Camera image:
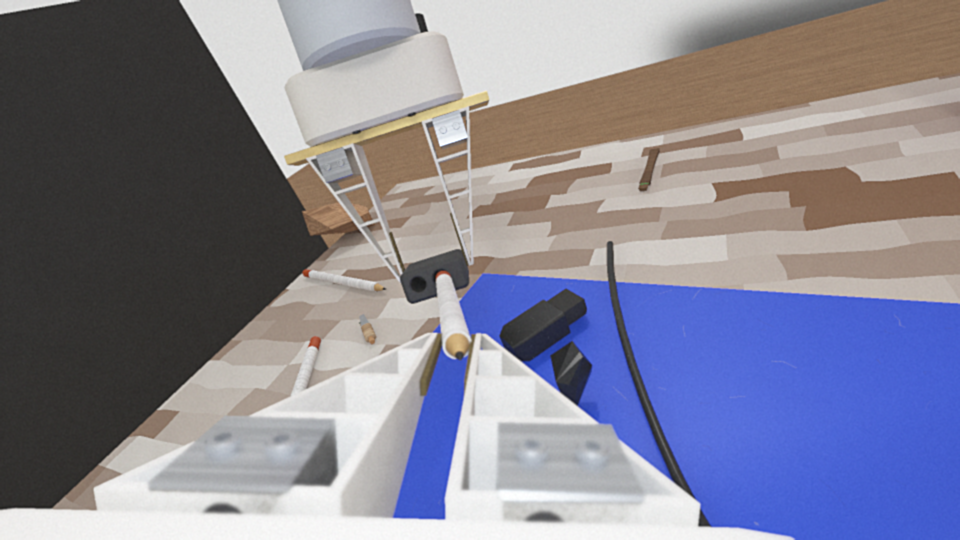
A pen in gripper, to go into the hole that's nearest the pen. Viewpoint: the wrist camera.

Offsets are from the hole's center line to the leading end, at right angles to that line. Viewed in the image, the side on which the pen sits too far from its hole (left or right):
Right
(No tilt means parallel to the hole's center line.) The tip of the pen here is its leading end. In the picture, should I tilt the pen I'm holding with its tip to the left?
No
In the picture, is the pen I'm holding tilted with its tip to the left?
Yes
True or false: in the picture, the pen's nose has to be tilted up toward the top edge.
True
